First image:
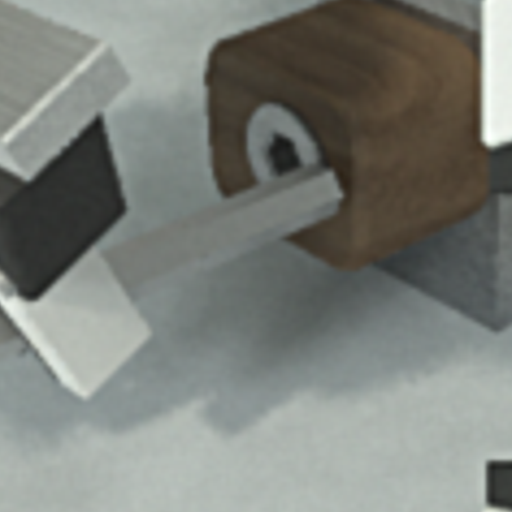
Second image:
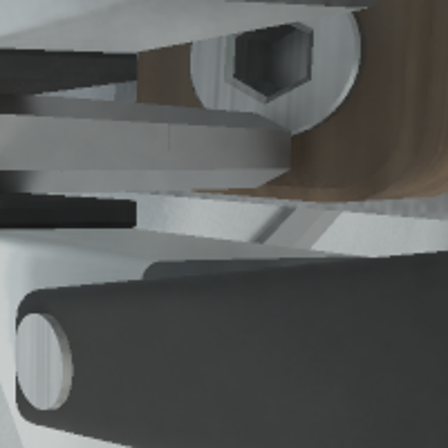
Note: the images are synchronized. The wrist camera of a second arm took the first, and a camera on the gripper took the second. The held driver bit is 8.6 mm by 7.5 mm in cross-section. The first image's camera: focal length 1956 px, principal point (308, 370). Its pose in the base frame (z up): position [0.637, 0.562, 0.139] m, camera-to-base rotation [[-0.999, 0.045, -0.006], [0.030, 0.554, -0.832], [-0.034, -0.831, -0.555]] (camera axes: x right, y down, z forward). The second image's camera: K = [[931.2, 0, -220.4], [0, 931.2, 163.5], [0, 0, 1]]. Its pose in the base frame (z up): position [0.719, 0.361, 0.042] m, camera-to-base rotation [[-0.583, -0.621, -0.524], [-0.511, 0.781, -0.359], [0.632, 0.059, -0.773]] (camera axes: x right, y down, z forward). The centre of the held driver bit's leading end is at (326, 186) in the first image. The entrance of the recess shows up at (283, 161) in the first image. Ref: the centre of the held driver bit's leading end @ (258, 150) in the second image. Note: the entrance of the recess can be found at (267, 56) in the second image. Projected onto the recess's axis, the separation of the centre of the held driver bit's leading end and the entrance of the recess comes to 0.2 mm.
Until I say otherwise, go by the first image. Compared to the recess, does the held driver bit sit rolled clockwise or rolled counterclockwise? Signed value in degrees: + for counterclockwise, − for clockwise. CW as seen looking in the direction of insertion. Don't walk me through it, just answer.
3

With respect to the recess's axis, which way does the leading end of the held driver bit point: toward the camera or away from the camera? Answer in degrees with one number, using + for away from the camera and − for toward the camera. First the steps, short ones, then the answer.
If it were straight, the held driver bit would be seen about 56° from end-on
It's seen about 56° from end-on
Its rear end leans 56 - 56 = 0°
=> 0

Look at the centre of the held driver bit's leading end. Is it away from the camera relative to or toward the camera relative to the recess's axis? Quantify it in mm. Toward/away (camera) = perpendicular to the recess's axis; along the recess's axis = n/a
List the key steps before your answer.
The first image: leading end at (326, 186), recess at (283, 161)
The second image: leading end at (258, 150), recess at (267, 56)
Let g be the gap along the axis, d the offset away from the first image's camera, and s the offset downward in the first image
s ≈ 6.4 mm
In the first image it looks -4.8 mm out along the axis: 0.84 g + 0.55 d - 0.01 s = -4.8
In the second image it looks 10.7 mm across the axis (down is positive): -0.7 d + 0.72 s = 10.7
Solving: g = 0.1 mm, d = -8.7 mm
=> toward, 8.7 mm

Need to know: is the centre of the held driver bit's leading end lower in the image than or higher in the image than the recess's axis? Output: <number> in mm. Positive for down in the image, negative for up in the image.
6.4

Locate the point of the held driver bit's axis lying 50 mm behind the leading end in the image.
(59, 301)

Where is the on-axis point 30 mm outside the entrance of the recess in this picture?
(130, 225)

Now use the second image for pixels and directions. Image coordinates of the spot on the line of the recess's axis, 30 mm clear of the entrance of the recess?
(126, 32)

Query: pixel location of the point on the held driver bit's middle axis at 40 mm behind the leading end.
(55, 145)

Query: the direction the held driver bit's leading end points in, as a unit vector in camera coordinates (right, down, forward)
[0.77, 0.00, 0.63]

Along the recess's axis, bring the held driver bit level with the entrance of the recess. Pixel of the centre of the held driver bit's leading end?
(258, 150)

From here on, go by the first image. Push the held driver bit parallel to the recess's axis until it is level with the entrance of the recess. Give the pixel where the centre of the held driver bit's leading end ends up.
(327, 186)
